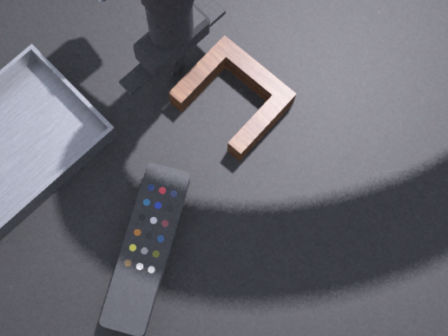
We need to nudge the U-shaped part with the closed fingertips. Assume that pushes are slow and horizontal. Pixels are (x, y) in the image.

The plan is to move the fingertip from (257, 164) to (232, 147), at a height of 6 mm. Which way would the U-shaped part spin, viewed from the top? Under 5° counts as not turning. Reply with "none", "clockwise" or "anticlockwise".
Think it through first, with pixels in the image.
In the image, it goes mostly left.
The center of mass is at (237, 92).
The push's line passes below the center of mass.
Pushing left, below the center of mass, turns it clockwise.
Answer: clockwise
